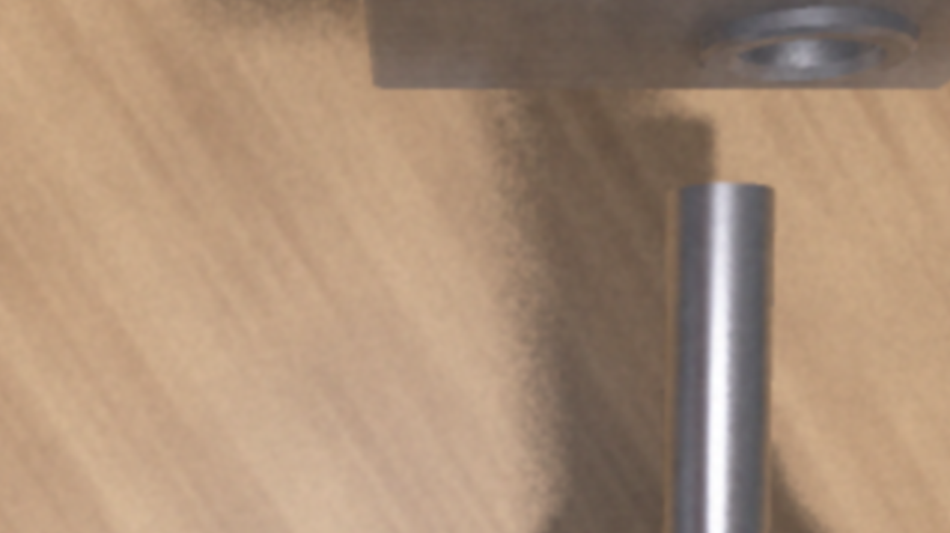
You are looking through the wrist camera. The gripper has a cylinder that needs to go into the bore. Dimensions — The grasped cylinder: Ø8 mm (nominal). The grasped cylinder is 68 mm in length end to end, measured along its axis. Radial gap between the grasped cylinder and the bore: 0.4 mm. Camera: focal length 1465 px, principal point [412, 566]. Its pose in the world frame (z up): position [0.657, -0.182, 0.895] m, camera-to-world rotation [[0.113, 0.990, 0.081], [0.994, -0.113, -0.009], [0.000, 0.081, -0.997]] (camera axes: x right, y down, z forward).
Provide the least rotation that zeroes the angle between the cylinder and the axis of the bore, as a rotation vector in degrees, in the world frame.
[0, 0, 0]

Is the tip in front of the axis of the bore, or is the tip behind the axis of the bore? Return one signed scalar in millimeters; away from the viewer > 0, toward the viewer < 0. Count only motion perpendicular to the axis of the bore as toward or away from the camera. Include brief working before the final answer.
Tip at [720, 192], bore at [805, 61]
Gap along the axis ≈ 6.3 mm
Pushed straight in, it lands at [722, 105]
Its miss has a component of 40.0 px away from the viewer
Scale that way ≈ 3.45 px/mm
Offset = 40.0 / 3.45 = 11.6 mm
Final answer: 11.6

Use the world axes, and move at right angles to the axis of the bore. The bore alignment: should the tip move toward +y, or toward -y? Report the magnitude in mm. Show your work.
Move to the right ≈ 5.6 mm, along [0.11, 0.97, 0.23]
Move away from the viewer ≈ -11.6 mm, along [0.03, 0.23, -0.97]
y: 5.6 × 0.97 + -11.6 × 0.23 = 2.8 mm
Final answer: +y, 2.8 mm
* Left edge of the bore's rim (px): [736, 65]
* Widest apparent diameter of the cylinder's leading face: 109 px
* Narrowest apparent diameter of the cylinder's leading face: 18 px
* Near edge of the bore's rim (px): [808, 43]
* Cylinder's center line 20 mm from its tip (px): [716, 462]
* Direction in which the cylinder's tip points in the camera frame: [0.00, -1.00, -0.08]
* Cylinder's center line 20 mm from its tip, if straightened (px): [716, 462]
